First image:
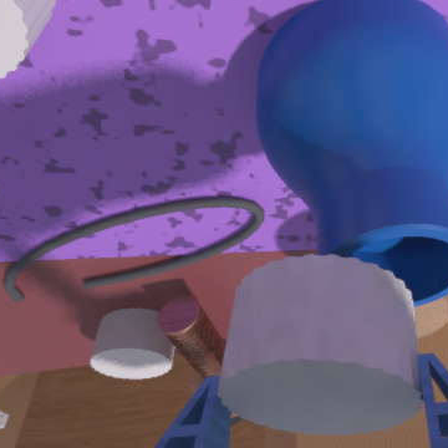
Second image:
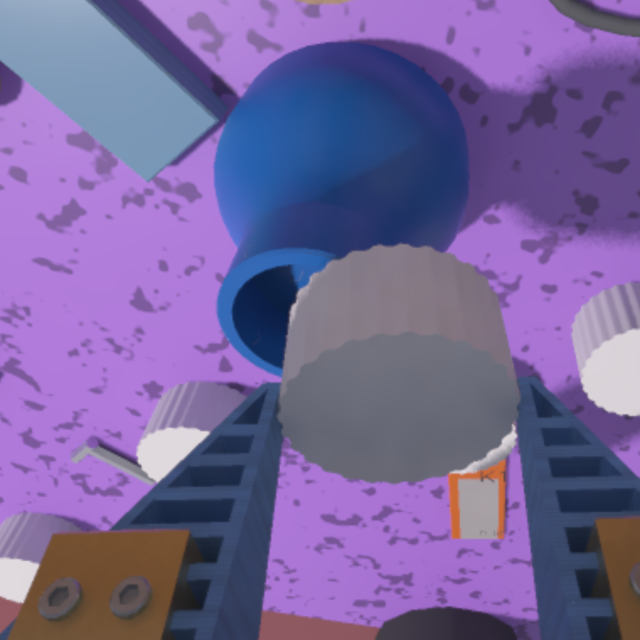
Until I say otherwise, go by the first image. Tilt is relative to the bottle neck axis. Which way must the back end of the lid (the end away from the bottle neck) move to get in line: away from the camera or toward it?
Away from the camera
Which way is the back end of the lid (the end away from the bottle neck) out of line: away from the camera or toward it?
Toward it
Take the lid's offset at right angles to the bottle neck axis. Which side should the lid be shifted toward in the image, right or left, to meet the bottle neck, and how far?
Right, 18.1 mm
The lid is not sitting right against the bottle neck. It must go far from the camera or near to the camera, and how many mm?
Near to the camera, by 4.3 mm.
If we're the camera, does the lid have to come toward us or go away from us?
toward us
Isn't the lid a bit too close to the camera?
No
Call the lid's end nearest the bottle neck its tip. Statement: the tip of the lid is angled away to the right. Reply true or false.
true
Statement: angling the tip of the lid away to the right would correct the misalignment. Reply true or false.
false
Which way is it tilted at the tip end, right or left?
right
